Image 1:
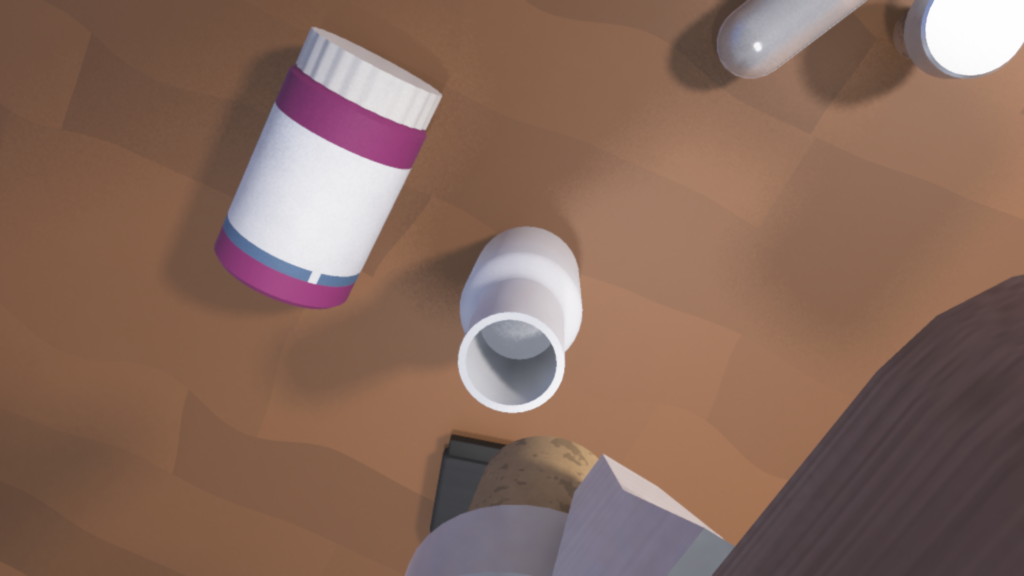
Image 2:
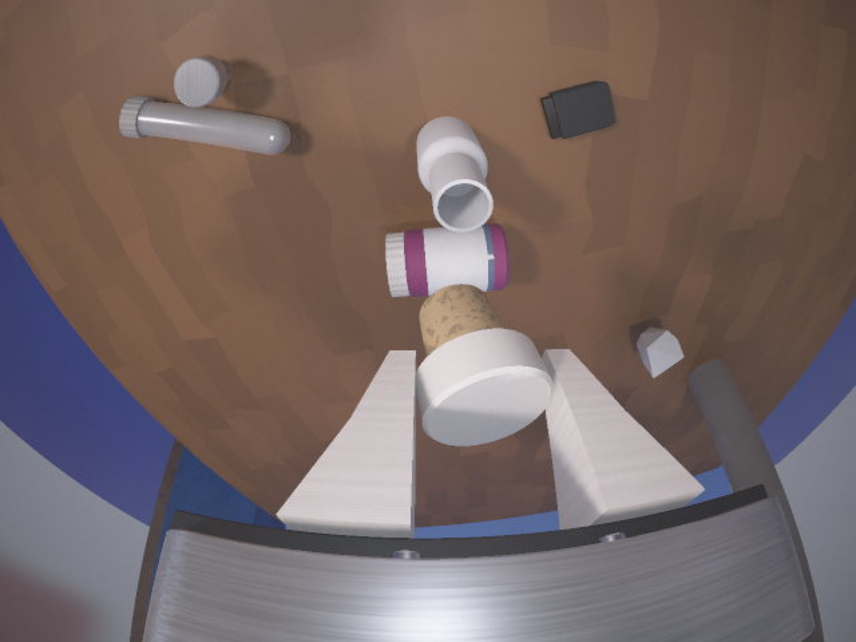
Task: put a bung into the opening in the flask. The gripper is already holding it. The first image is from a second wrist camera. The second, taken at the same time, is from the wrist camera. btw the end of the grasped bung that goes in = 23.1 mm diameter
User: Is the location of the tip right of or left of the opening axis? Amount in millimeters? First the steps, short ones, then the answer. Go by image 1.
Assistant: Tip at (547, 492), opening at (511, 363)
Gap along the axis ≈ 74.9 mm
Pushed straight in, it lands at (553, 337)
Its miss has a component of 38.8 px right
Scale that way ≈ 3.94 px/mm
Offset = 38.8 / 3.94 = 9.8 mm
So: right, 9.8 mm

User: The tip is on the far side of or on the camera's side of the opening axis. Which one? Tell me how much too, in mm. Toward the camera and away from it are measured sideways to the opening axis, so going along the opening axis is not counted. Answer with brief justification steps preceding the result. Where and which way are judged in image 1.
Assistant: Image 1: tip at (547, 492), opening at (511, 363)
Image 2: tip at (454, 311), opening at (463, 206)
Let g be the gap along the axis, d the offset away from image 1's camera, and s the offset to the right in image 1
s ≈ 9.9 mm
In image 1 it looks 18.6 mm out along the axis: 0.36 g + 0.93 d - 0.07 s = 18.6
In image 2 it looks 28.6 mm out along the axis: 0.48 g - 0.16 d - 0.86 s = 28.6
Solving: g = 74.6 mm, d = -8.1 mm
So: camera's side, 8.1 mm

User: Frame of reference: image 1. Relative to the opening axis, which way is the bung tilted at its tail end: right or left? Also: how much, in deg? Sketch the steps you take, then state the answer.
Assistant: Tip at (547, 492)
10 mm back along its center line: (540, 536)
If it were straight, that would be at (546, 529)
The difference has a component of 5.1 px left
At about 7.03 px/mm, that's 5.1 / 7.03 = 0.7 mm
Its tail end leans asin(0.7 / 10) = 4° that way, so its tip points right
So: left, 4°

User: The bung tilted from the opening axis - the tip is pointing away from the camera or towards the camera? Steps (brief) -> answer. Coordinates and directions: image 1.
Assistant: If it were straight, the bung would be seen about 30° from end-on
It's seen about 38° from end-on
Its tail end leans 38 - 30 = 8° away from the camera, so its tip points towards the camera
So: towards
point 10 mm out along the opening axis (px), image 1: (508, 377)
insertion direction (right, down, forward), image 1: [0.06, -0.26, 0.96]
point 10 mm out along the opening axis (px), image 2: (466, 217)
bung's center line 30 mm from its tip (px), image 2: (484, 395)
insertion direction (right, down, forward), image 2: [-0.04, -0.69, 0.72]
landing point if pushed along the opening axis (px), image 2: (437, 196)

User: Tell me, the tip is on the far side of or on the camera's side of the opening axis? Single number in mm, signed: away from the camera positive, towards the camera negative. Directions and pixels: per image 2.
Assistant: -7.5

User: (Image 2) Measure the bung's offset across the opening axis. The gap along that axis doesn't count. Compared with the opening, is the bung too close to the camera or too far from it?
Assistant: Too close
